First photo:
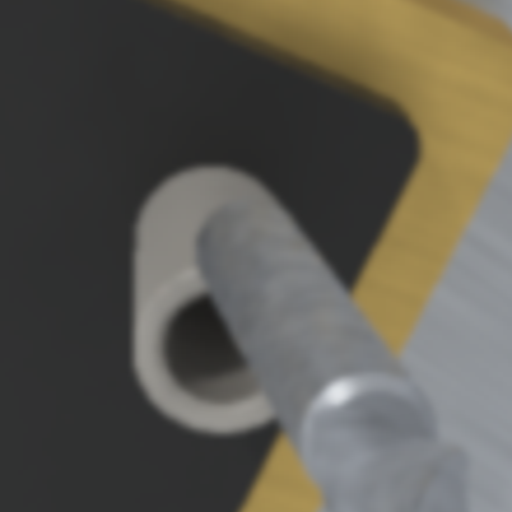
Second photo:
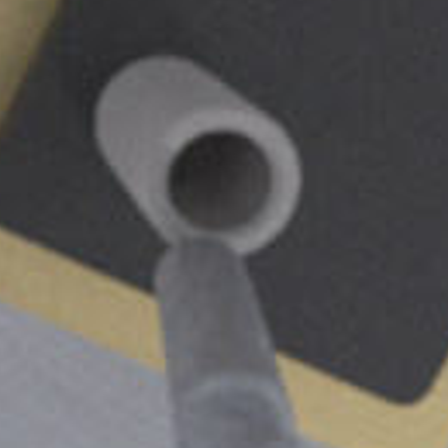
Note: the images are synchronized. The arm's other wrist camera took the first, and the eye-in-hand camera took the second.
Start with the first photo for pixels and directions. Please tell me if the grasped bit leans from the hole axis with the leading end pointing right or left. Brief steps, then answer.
Leading end at [245, 246]
30 mm back along its center line: [343, 398]
If it were straight, that would be at [271, 399]
The difference has a component of 71.2 px right
At about 18.24 px/mm, that's 71.2 / 18.24 = 3.9 mm
Its rear end leans asin(3.9 / 30) = 7° that way, so its leading end points left
So: left
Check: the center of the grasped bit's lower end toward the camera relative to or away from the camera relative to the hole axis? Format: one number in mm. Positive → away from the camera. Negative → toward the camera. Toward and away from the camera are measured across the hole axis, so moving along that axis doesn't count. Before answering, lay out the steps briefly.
The first photo: leading end at [245, 246], hole at [223, 351]
The second photo: leading end at [200, 278], hole at [221, 182]
Let g be the gap along the axis, d the offset away from the first photo's camera, and s the offset to the right in the first photo
s ≈ 2.5 mm
In the first photo it looks -7.0 mm out along the axis: 0.33 g + 0.94 d - 0.03 s = -7.0
In the second photo it looks 4.5 mm out along the axis: 0.29 g - 0.76 d - 0.58 s = 4.5
Solving: g = 0.6 mm, d = -7.6 mm
So: -7.6
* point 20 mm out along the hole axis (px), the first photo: [235, 458]
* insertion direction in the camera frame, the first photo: [0.00, -0.27, 0.96]
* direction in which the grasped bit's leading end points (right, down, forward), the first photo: [-0.13, -0.27, 0.95]
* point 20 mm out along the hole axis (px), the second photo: [280, 242]
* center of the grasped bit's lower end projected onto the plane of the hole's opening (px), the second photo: [199, 277]
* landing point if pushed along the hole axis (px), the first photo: [245, 244]
